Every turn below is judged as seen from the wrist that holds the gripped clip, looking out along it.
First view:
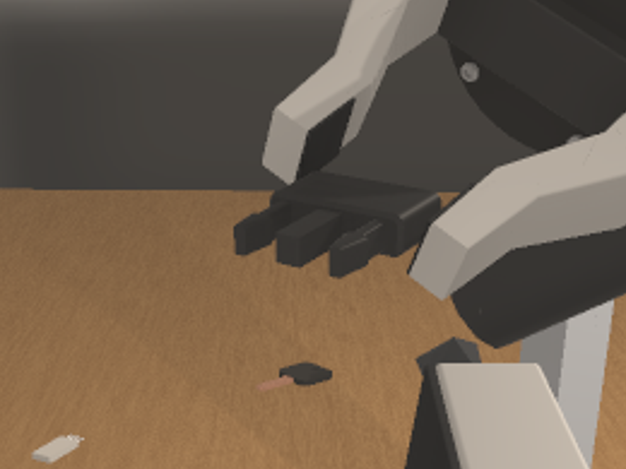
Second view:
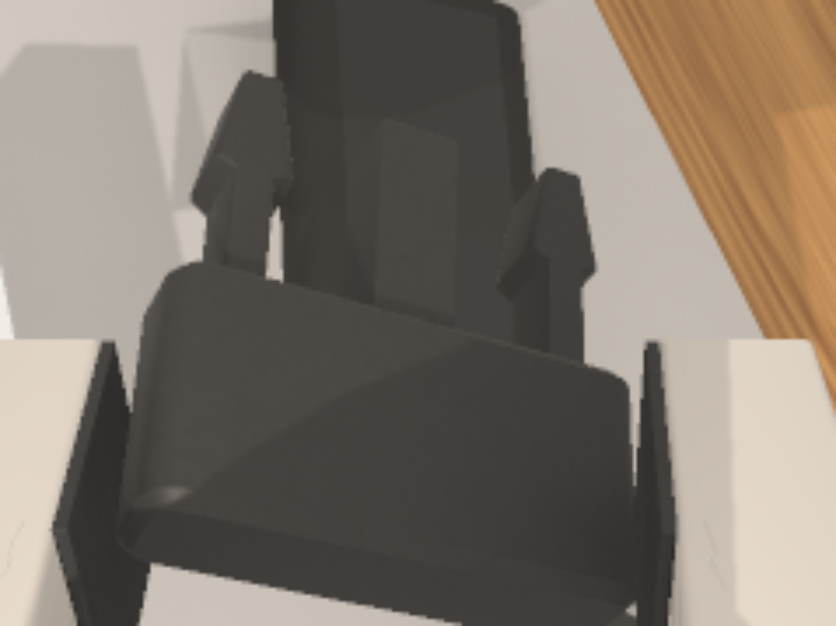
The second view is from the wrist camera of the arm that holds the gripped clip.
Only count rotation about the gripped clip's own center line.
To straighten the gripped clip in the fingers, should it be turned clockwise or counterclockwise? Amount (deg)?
26 degrees counterclockwise

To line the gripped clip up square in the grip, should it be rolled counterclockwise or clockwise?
Counterclockwise
